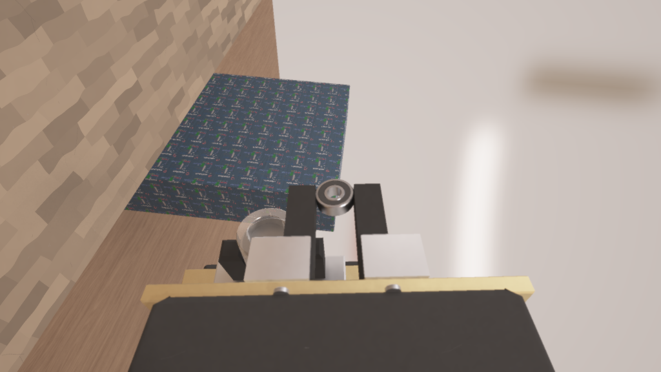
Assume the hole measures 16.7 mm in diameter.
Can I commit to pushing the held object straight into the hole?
Not yet. Tilt the held object's back end 4° right, pivoting on its leading end. Shift the held object 32 mm left and 2 mm towards the camera. Then push it straight in.
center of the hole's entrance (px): [266, 230]
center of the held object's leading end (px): [335, 200]
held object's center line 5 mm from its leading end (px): [334, 193]
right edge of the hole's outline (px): [285, 227]
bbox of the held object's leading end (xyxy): [316, 187, 354, 216]
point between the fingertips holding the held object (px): [334, 190]
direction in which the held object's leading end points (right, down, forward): [0.08, 0.67, 0.74]
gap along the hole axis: 11 mm
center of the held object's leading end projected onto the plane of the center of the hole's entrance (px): [335, 216]
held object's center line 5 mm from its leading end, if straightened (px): [335, 193]
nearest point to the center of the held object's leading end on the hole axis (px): [262, 215]
